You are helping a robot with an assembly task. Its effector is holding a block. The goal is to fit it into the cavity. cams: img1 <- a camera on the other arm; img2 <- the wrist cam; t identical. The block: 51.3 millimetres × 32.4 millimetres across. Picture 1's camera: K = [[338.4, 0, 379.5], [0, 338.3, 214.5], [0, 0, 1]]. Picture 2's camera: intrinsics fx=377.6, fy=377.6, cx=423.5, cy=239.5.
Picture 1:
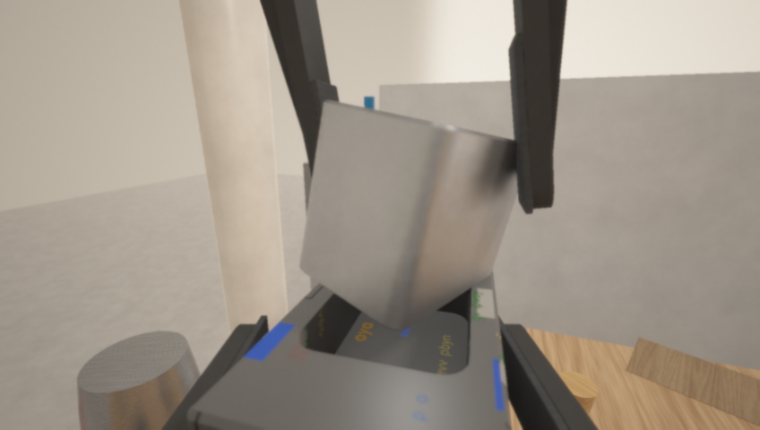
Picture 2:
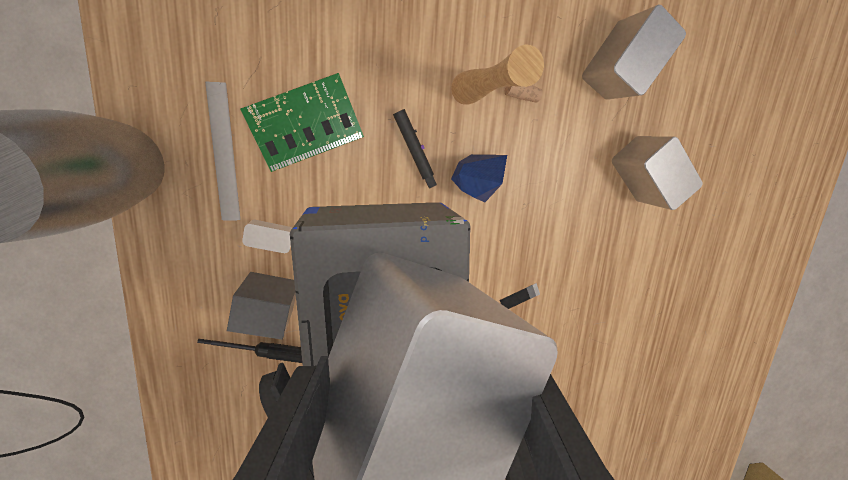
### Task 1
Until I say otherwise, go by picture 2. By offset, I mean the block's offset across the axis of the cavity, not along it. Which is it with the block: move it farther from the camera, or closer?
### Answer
Move it farther from the camera, 5 mm.
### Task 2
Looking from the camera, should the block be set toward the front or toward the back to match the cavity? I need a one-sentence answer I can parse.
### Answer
It should be set toward the back.
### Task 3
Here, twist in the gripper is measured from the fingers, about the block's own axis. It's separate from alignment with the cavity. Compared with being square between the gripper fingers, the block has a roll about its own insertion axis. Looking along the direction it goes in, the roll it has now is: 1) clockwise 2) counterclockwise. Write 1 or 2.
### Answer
1
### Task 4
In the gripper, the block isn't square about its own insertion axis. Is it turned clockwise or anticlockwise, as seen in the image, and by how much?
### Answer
clockwise, 23.3°
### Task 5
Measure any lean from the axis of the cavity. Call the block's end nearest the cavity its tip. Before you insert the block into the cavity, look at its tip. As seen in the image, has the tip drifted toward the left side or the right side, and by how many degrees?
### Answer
The left side, 11.6 degrees
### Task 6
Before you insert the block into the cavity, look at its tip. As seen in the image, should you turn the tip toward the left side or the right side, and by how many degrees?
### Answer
The right side, 11.6 degrees
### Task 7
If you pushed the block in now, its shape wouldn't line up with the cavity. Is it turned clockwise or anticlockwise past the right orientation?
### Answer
It's turned clockwise past it.
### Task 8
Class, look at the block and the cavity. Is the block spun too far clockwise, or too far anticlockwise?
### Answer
clockwise
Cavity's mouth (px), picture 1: (401, 295)
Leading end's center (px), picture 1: (405, 270)
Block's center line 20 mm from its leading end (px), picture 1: (422, 200)
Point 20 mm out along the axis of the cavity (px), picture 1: (403, 222)
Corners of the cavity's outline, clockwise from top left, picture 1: (368, 253), (472, 264), (469, 380), (287, 346)
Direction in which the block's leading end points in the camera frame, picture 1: [-0.20, 0.94, 0.28]
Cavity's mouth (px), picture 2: (389, 356)
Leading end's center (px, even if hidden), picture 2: (390, 349)
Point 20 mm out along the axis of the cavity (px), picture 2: (397, 400)
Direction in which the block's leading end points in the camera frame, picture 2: [-0.37, -0.22, 0.90]
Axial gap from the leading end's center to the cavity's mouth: 5 mm
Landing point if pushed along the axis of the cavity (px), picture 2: (388, 340)
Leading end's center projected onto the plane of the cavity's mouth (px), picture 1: (404, 286)
